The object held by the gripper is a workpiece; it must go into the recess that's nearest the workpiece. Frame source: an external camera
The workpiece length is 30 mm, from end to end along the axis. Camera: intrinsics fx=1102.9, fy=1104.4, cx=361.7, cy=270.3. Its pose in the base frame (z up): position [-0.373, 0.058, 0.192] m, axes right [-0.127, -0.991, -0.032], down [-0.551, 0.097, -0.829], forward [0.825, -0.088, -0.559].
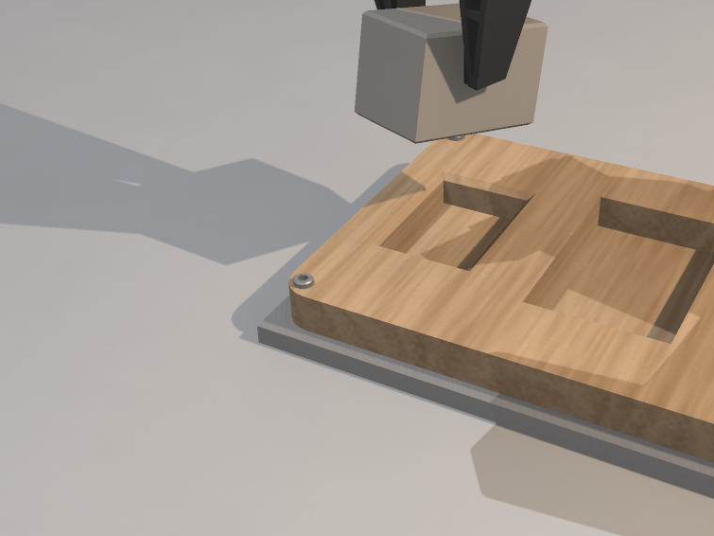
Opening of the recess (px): (454, 217)
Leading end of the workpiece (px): (444, 119)
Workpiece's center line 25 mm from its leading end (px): (454, 33)
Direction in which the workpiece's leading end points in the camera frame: [-0.08, 0.90, 0.43]
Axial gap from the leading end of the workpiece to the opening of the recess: 32.7 mm
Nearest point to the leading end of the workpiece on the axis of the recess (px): (456, 119)
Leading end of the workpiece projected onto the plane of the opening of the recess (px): (443, 217)
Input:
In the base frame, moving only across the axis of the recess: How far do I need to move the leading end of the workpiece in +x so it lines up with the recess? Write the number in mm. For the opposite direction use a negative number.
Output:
-0.6
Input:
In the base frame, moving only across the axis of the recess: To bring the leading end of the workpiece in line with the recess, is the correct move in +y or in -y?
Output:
-y
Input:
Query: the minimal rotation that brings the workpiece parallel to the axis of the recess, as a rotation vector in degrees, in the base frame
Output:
[-7, -7, 0]
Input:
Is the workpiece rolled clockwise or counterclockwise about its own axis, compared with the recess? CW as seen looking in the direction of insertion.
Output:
Clockwise
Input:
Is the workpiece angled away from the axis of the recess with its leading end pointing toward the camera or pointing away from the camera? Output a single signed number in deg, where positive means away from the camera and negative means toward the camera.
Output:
-9
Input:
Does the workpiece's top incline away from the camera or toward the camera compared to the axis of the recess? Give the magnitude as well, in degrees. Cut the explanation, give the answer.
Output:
Away, 9 degrees
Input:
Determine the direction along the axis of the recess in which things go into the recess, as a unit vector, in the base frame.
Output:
[0.00, 0.00, -1.00]
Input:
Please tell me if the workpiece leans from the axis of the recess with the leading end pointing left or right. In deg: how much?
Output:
Left, 6 degrees
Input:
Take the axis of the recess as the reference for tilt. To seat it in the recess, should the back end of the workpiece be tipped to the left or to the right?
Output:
left
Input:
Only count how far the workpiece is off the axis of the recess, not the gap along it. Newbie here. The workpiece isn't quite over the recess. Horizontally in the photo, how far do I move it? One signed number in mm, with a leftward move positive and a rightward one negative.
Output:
-3.4 mm
